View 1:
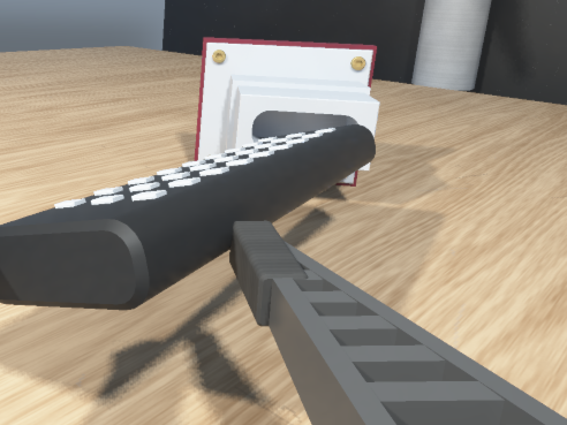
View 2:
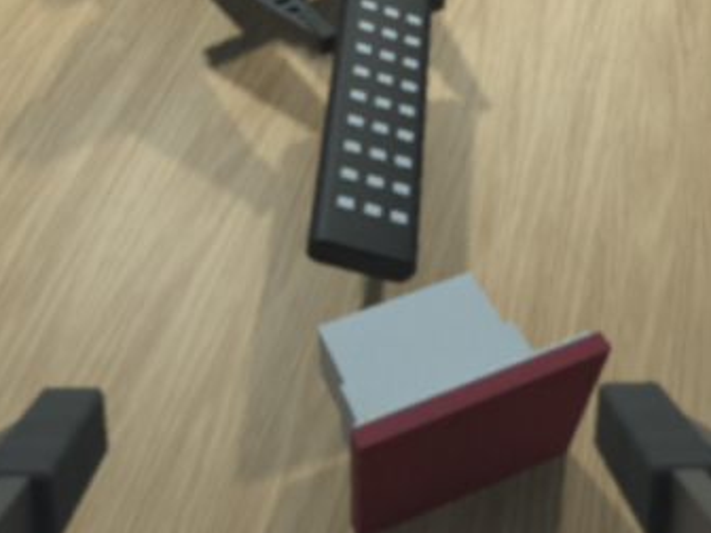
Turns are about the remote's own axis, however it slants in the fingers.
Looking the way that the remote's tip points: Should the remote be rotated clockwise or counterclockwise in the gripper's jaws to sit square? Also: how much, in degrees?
13.3° clockwise
